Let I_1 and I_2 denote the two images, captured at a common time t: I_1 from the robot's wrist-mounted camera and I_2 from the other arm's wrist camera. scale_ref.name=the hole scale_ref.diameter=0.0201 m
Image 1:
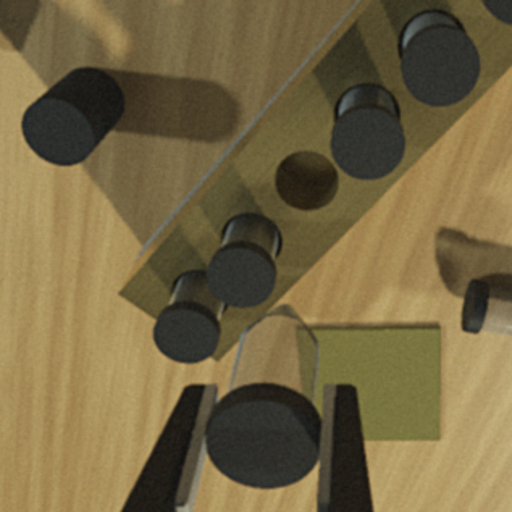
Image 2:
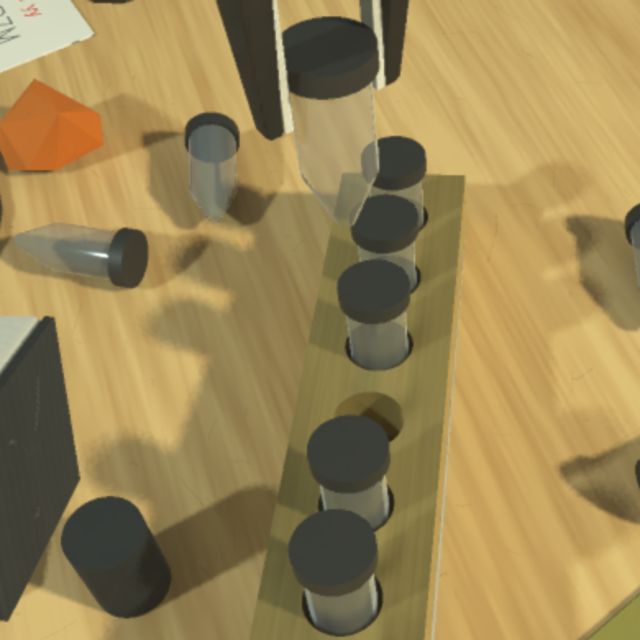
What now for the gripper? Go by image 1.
It's lined up and straight, so push it straight in.
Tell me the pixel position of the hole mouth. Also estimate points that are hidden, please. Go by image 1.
(306, 181)
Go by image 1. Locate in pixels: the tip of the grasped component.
(285, 311)
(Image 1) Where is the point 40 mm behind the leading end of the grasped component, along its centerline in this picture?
(266, 429)
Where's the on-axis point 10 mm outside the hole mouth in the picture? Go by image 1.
(304, 194)
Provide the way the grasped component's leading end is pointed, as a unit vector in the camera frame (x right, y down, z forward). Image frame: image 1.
[0.00, -0.48, 0.88]
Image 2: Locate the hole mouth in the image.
(368, 419)
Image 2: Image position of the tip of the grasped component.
(346, 221)
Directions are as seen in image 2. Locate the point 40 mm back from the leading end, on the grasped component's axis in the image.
(327, 65)
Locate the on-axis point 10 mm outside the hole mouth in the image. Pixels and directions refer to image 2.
(365, 397)
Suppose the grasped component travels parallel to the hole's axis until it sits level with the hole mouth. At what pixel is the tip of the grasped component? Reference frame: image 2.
(369, 422)
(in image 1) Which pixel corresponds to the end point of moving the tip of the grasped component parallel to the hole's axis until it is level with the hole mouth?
(305, 184)
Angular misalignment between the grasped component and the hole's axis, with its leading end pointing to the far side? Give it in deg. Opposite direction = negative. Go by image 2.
0
